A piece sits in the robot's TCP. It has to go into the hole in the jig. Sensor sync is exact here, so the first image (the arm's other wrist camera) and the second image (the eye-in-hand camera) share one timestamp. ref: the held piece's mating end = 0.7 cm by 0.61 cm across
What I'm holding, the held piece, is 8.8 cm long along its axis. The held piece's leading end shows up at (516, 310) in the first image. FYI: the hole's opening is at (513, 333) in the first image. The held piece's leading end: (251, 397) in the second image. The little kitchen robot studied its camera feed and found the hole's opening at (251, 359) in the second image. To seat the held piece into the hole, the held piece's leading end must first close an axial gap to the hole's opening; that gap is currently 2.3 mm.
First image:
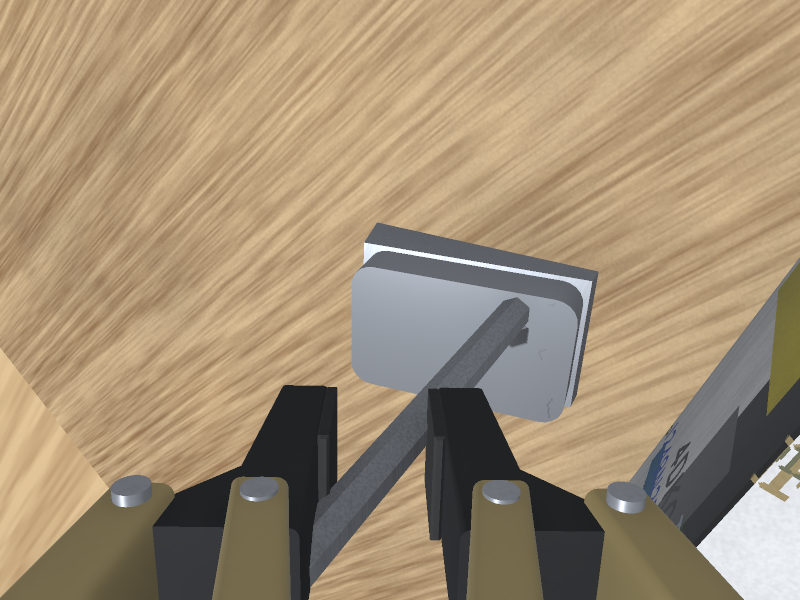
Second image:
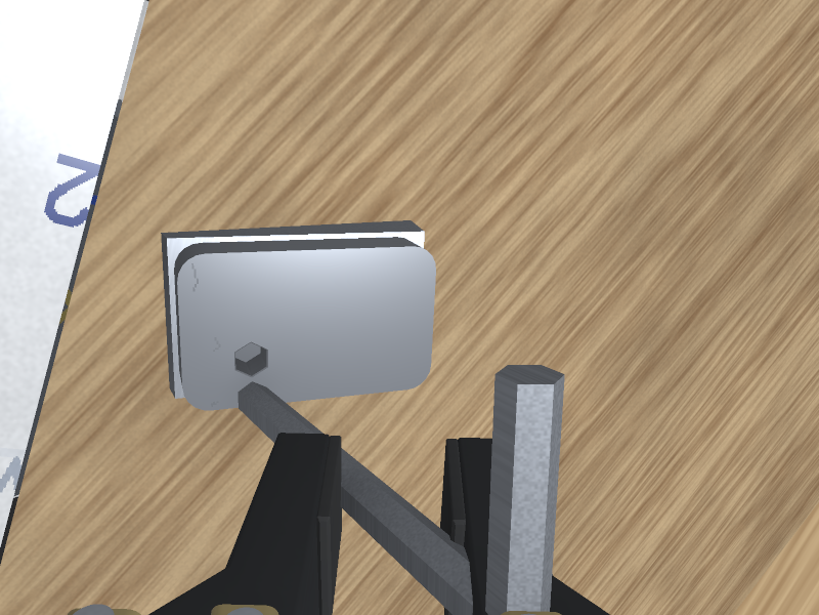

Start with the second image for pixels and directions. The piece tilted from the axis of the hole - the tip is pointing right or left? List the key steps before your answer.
Tip at (251, 397)
50 mm back along its center line: (368, 500)
If it were straight, that would be at (305, 532)
The difference has a component of 71.0 px right
At about 7.02 px/mm, that's 71.0 / 7.02 = 10.1 mm
Its tail end leans asin(10.1 / 50) = 12° that way, so its tip points left
So: left

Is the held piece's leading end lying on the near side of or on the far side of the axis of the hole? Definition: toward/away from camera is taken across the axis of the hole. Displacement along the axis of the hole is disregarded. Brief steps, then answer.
The second image: tip at (251, 397), hole at (251, 359)
The first image: tip at (516, 310), hole at (513, 333)
Let g be the gap along the axis, d the offset away from the second image's camera, and s the offset to the right in the second image
s ≈ -2.8 mm
In the second image it looks 7.0 mm out along the axis: 0.38 g + 0.93 d + 0.02 s = 7.0
In the first image it looks -5.0 mm out along the axis: 0.5 g - 0.73 d + 0.47 s = -5.0
Solving: g = 2.3 mm, d = 6.6 mm
So: far side

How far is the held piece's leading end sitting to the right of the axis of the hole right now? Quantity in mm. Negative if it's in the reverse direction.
-2.8
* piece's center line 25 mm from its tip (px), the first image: (467, 367)
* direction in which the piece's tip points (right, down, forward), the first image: [0.51, -0.43, 0.75]
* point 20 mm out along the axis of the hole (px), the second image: (268, 398)
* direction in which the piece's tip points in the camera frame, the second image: [-0.52, -0.20, 0.83]
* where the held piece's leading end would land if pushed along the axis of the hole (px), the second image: (250, 392)
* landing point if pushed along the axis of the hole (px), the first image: (518, 305)

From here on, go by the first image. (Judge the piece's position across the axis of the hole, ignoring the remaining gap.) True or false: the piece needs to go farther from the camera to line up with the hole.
True

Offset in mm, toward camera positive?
7.1 mm
